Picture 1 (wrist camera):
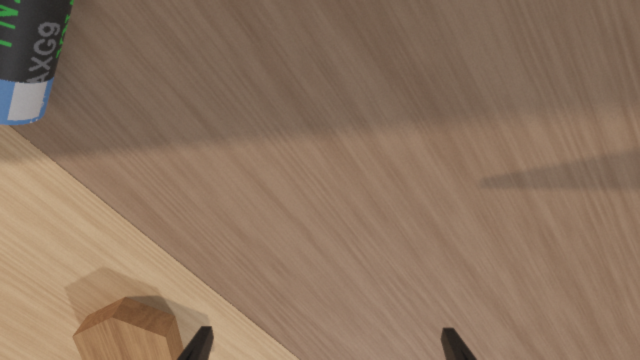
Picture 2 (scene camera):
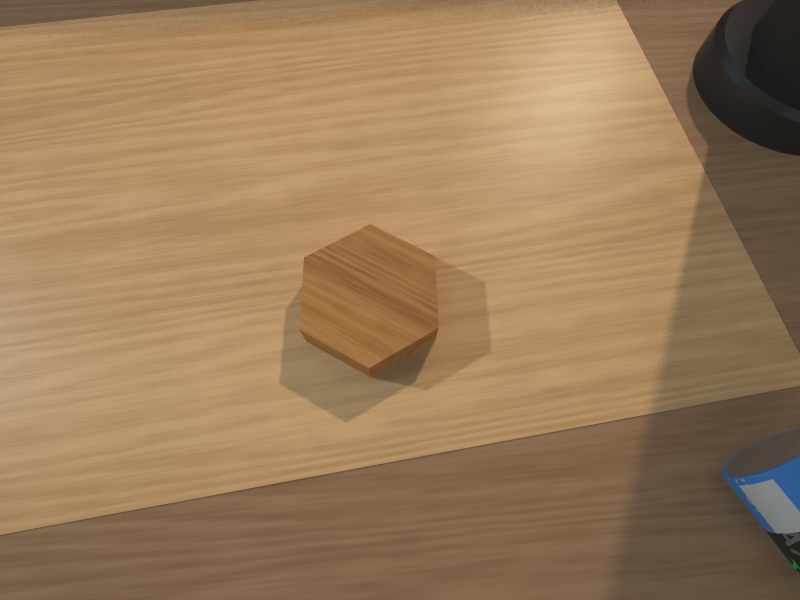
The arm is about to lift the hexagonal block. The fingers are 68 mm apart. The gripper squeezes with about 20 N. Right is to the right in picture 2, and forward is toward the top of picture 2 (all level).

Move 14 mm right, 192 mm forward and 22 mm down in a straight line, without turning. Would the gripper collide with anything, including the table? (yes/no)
no
